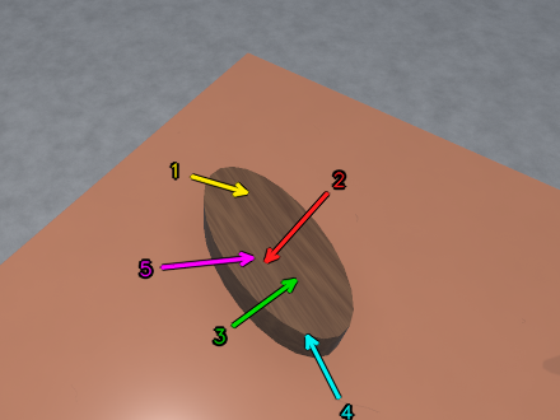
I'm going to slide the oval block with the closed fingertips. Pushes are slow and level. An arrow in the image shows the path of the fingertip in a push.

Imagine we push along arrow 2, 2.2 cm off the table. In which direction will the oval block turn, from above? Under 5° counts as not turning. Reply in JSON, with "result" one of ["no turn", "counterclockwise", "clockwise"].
{"result": "no turn"}
